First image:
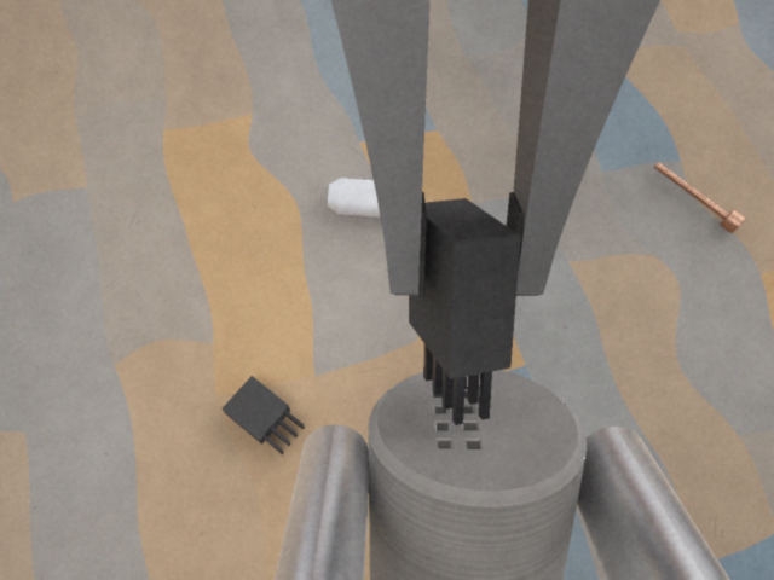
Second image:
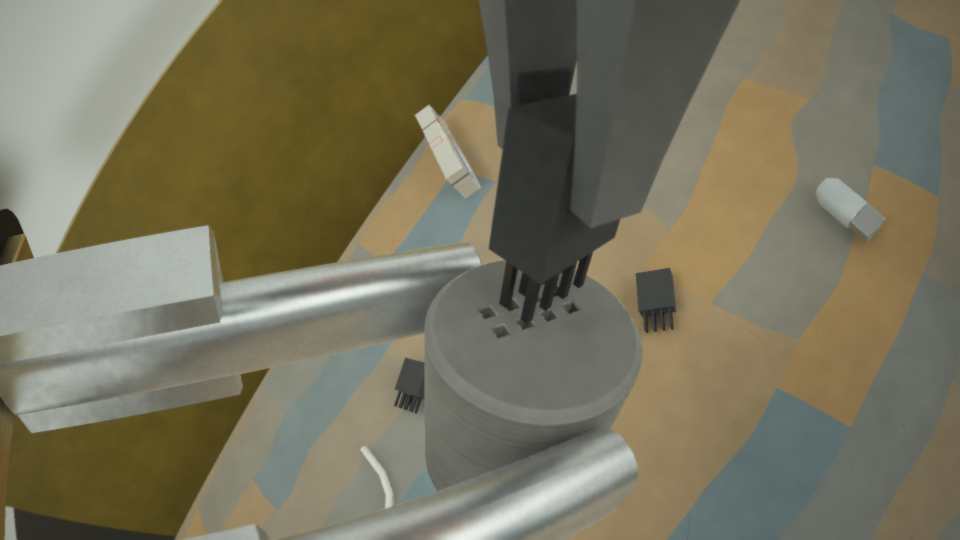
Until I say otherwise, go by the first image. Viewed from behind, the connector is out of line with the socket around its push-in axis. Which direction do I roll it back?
Clockwise
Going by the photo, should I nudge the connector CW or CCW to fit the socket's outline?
Nudge it 17° CW.
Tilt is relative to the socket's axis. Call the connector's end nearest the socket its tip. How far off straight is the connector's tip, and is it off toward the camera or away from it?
2°, toward the camera
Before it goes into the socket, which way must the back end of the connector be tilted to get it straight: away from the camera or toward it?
The back end must be tilted 2° toward the camera.
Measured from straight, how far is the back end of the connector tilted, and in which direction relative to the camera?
2°, away from the camera
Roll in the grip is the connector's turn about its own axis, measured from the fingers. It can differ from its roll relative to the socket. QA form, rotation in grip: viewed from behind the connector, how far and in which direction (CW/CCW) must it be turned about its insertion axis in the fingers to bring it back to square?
17° CW
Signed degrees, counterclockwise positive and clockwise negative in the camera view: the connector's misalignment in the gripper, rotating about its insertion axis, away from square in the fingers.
17°
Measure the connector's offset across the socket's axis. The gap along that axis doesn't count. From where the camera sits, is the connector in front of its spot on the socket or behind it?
behind
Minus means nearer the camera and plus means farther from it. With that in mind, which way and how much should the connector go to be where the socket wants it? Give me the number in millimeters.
-2.3 mm
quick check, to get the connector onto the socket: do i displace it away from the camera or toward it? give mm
toward the camera, 2.3 mm
